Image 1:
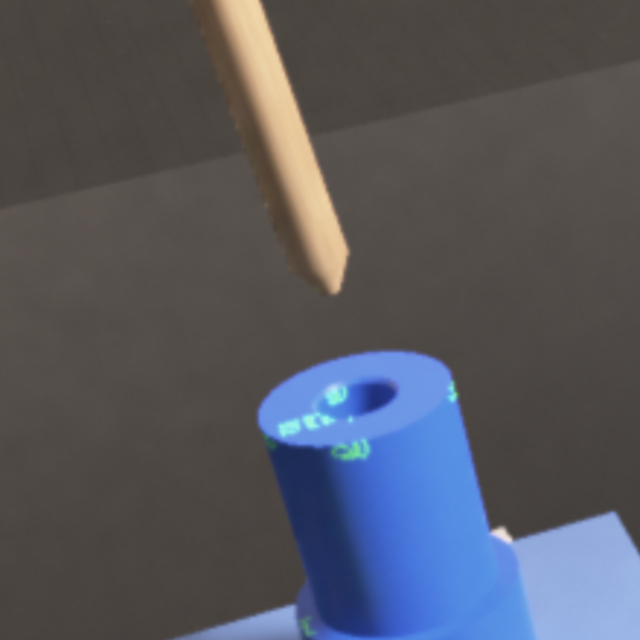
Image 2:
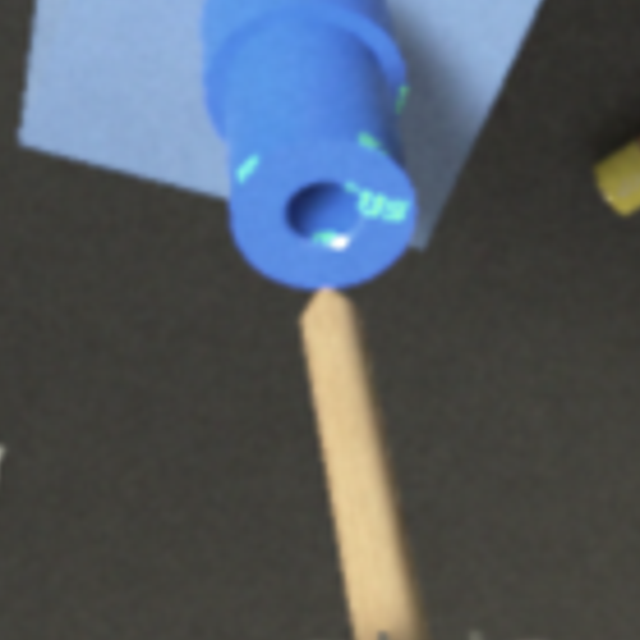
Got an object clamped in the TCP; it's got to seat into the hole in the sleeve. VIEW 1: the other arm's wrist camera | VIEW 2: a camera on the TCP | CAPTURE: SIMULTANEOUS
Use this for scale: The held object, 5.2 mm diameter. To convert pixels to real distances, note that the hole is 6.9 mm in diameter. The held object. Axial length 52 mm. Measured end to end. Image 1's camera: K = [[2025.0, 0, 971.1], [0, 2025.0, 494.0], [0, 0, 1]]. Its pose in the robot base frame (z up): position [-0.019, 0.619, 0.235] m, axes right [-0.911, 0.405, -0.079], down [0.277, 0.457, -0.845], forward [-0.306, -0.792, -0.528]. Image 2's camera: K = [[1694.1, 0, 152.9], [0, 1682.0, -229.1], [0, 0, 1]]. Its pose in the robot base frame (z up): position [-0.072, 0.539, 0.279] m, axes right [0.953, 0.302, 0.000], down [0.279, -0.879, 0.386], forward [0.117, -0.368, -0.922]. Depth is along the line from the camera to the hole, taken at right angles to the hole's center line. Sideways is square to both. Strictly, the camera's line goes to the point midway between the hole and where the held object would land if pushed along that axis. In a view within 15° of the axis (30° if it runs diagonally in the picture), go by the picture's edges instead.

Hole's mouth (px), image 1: (355, 397)
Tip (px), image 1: (329, 291)
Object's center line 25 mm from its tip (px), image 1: (229, 15)
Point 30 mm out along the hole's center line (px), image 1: (267, 78)
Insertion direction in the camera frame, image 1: [0.08, 0.85, 0.53]
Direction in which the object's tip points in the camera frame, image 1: [0.17, 0.85, 0.50]
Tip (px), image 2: (327, 294)
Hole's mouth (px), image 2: (323, 214)
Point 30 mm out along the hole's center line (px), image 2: (360, 460)
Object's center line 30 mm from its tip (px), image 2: (385, 600)
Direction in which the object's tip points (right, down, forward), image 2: [-0.05, -0.46, 0.89]
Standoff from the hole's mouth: 0.0100 m
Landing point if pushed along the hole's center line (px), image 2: (316, 222)
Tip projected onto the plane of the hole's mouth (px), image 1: (357, 391)
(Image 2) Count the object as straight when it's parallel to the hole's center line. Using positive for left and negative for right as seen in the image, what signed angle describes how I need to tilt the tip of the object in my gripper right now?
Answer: -2°
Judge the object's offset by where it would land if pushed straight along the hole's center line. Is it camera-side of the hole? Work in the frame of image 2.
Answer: No.
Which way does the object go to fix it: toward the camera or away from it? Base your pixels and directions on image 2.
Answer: Toward the camera, 0.8 mm.
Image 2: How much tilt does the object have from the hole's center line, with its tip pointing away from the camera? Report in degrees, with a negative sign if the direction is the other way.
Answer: -5
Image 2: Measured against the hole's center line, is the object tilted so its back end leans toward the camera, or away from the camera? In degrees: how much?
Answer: Away, 5°
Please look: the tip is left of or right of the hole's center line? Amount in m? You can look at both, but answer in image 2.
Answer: Left, 0.0007 m
